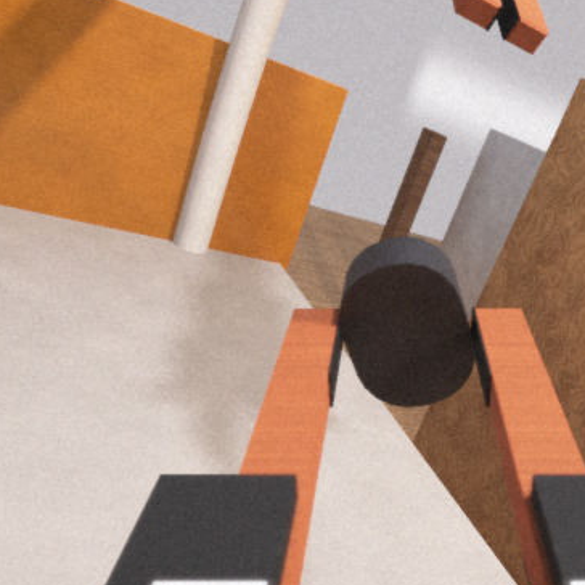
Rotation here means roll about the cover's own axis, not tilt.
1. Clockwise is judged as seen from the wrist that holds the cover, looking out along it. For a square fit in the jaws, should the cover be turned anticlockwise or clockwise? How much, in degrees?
Clockwise, 17.0°

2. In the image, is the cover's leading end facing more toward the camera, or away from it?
Away

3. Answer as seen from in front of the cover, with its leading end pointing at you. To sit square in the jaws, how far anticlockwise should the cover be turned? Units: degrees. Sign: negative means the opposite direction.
17.0
